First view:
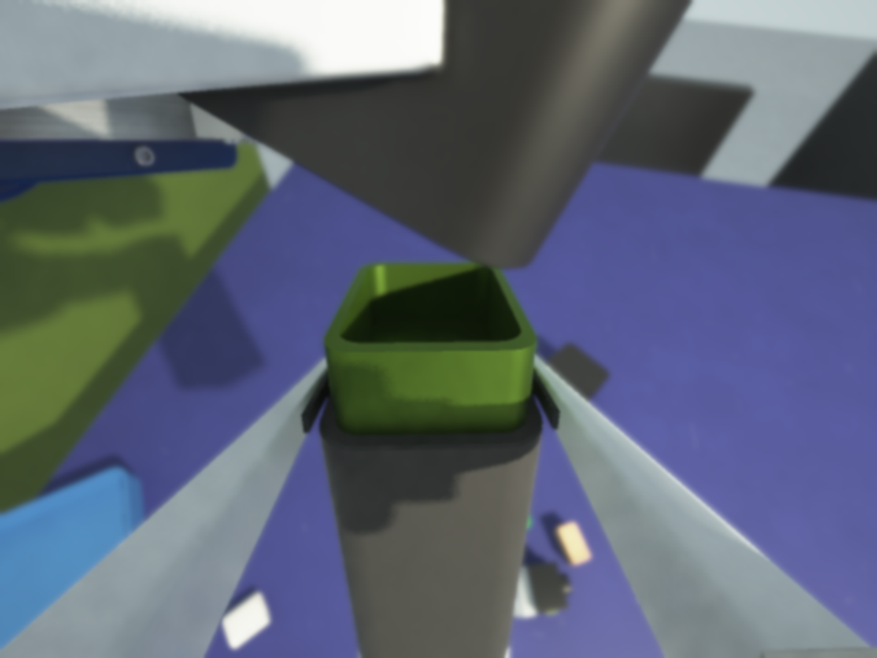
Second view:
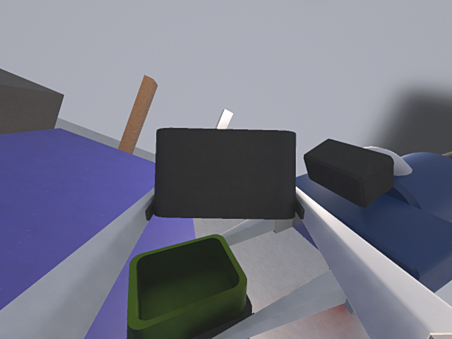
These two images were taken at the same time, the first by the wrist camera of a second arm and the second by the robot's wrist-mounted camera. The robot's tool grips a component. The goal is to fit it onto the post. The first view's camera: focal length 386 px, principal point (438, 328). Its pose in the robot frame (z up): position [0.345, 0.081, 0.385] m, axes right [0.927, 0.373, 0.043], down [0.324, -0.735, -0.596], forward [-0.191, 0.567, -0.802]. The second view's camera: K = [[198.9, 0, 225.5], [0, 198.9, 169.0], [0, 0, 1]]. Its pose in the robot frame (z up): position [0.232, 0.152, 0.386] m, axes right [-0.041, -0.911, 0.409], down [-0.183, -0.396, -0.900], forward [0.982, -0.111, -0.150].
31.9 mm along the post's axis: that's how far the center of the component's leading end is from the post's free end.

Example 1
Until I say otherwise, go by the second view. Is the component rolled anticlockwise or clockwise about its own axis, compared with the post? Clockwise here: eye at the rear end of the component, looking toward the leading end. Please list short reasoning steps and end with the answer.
Across its leading end, its midline runs from (164, 208) to (283, 210)
Matched to the post, that would run from (162, 212) to (273, 206)
So it's rolled about 22° clockwise
Final answer: clockwise
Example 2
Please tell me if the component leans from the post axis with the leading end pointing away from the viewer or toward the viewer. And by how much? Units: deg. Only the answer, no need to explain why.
toward, 24°
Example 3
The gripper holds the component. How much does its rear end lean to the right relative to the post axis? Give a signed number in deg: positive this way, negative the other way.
4
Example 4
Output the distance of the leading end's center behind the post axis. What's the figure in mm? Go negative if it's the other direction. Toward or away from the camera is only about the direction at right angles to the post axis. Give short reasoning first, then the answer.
The second view: leading end at (224, 209), post at (186, 270)
The first view: leading end at (425, 153), post at (430, 294)
Let g be the gap along the axis, d the offset away from the second view's camera, and s the offset to the right in the second view
s ≈ 20.2 mm
In the second view it looks 23.0 mm out along the axis: 0.67 g + 0.74 d - 0.1 s = 23.0
In the first view it looks 21.9 mm out along the axis: 0.93 g - 0.1 d - 0.36 s = 21.9
Solving: g = 31.9 mm, d = 4.9 mm
Final answer: 4.9
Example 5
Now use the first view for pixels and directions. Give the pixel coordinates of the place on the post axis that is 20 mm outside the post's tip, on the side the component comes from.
(429, 208)
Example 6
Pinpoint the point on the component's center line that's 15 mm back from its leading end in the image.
(465, 41)
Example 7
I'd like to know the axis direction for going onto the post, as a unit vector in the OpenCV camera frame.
[0.00, 0.89, 0.45]
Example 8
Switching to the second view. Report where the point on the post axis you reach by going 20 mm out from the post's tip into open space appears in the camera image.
(183, 239)
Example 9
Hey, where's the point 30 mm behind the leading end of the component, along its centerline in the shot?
(225, 147)
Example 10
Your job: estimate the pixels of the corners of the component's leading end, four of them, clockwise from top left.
(147, 217), (175, 202), (272, 204), (302, 220)
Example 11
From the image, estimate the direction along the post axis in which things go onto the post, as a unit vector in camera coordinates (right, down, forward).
[-0.01, 0.93, 0.38]
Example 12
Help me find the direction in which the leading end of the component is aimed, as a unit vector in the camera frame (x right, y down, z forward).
[-0.02, 1.00, -0.04]
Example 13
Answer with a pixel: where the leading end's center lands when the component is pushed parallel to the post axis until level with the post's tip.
(224, 258)
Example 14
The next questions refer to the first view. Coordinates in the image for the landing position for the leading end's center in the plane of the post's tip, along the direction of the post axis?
(427, 335)
